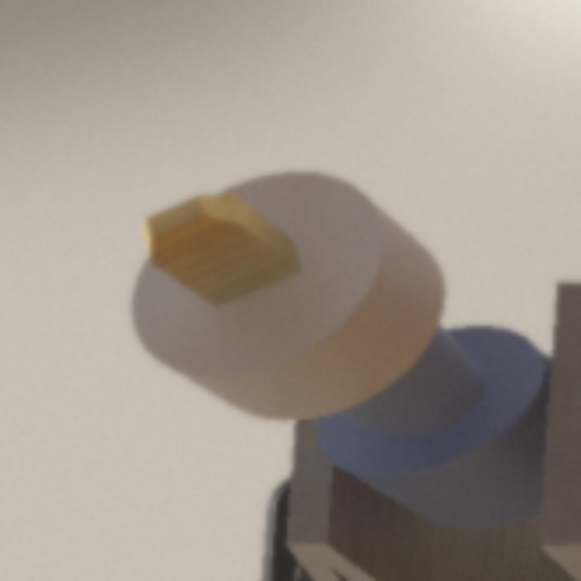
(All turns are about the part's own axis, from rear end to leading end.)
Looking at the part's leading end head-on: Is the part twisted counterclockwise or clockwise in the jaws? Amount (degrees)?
counterclockwise, 20.0°

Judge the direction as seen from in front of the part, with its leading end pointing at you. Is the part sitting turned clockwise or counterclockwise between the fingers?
counterclockwise

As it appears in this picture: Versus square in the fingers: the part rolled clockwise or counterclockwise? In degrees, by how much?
counterclockwise, 20.0°
